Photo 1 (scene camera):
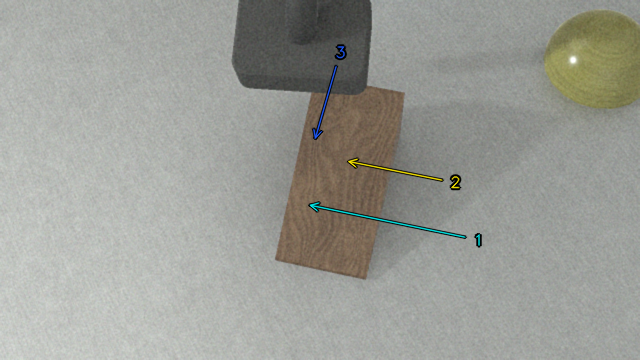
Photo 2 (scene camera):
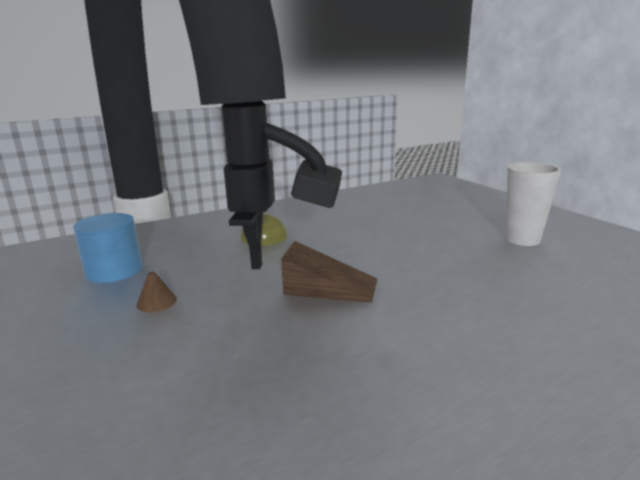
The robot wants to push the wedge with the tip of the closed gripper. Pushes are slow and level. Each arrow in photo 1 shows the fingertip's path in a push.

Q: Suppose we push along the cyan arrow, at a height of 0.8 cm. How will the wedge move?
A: It slides, and turns clockwise by about 45° (seen from above).
